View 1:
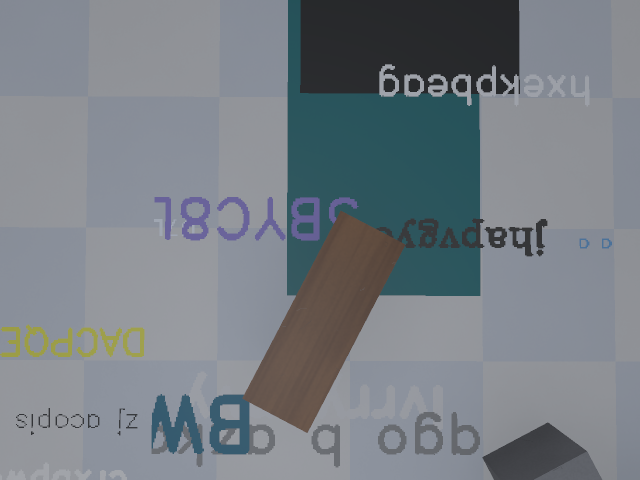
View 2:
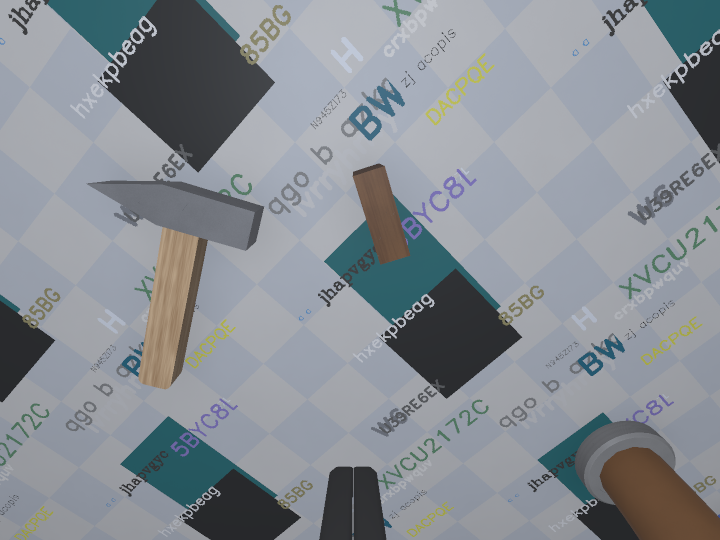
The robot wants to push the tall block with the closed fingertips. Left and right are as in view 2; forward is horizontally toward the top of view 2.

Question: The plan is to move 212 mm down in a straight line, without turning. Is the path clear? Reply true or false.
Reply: true
